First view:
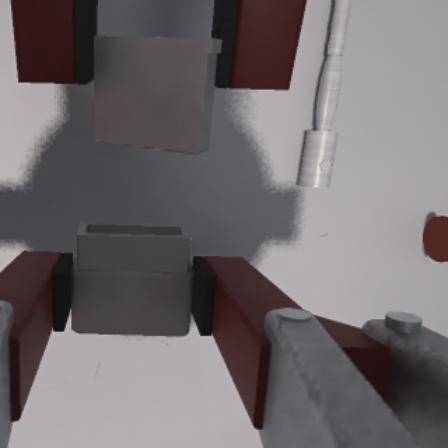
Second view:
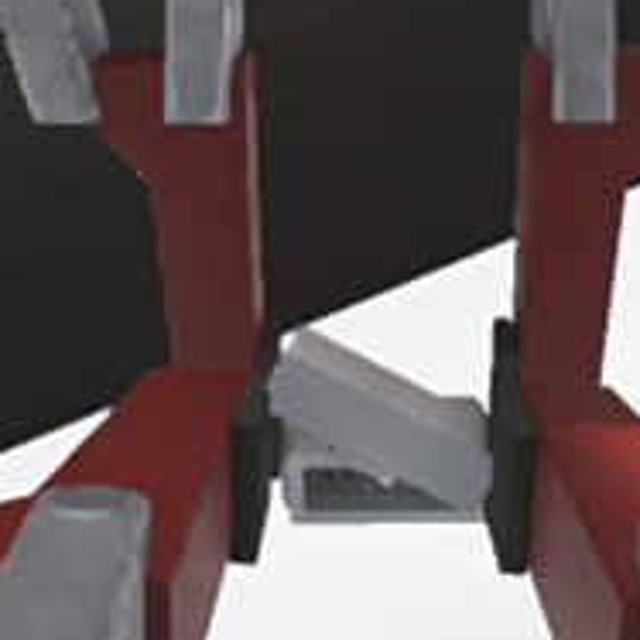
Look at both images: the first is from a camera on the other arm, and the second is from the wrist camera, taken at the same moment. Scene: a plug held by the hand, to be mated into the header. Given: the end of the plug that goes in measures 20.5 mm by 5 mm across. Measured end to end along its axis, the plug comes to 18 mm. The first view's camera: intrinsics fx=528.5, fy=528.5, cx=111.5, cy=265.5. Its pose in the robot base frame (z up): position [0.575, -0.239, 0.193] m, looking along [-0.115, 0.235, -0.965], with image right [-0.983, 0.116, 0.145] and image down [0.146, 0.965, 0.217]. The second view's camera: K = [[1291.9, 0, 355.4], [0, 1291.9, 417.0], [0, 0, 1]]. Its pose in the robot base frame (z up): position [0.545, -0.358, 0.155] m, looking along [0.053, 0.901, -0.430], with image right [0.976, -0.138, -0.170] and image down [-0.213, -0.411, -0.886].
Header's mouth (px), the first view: (133, 229)
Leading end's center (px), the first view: (149, 145)
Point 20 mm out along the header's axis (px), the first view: (137, 139)
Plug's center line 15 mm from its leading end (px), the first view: (153, 53)
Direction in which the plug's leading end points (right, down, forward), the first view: [-0.02, 0.92, 0.40]
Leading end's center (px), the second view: (377, 389)
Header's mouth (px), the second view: (388, 489)
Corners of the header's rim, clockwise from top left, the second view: (301, 467), (476, 466), (475, 511), (302, 511)
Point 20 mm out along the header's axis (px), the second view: (392, 546)
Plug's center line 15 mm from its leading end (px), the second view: (380, 428)
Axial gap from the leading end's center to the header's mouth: 22 mm
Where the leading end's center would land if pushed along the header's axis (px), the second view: (375, 346)
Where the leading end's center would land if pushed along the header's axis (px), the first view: (143, 261)

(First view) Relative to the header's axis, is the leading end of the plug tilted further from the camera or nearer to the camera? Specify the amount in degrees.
0°

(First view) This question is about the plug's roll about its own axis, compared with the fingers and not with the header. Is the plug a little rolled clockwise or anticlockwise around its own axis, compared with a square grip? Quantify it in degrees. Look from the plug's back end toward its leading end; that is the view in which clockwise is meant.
Clockwise, 26°

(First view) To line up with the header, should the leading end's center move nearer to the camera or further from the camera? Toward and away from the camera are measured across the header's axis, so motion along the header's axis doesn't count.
Further

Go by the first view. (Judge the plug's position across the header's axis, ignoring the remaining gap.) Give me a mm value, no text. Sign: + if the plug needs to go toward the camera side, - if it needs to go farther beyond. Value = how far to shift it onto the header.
-18

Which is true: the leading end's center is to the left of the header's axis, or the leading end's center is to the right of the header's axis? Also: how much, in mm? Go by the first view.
Right, 2 mm

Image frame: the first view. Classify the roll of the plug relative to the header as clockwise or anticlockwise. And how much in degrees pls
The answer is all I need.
Clockwise, 28°

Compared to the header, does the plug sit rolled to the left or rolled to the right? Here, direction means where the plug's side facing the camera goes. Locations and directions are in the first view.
Left

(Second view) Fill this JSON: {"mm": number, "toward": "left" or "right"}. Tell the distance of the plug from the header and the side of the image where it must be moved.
{"mm": 2, "toward": "right"}
